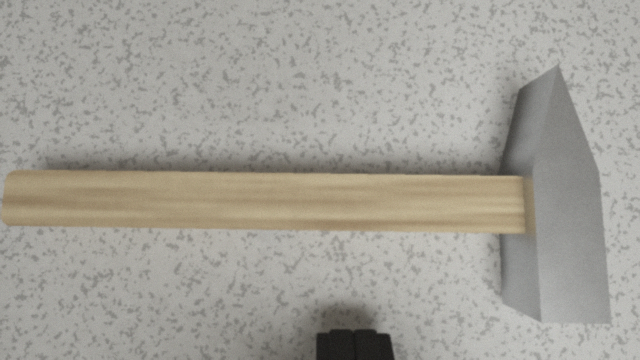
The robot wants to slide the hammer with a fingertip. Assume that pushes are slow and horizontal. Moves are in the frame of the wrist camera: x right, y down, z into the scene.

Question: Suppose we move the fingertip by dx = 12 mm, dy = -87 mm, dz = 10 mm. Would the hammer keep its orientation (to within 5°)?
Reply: No

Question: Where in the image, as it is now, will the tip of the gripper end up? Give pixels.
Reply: (378, 118)

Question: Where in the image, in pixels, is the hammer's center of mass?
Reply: (510, 212)
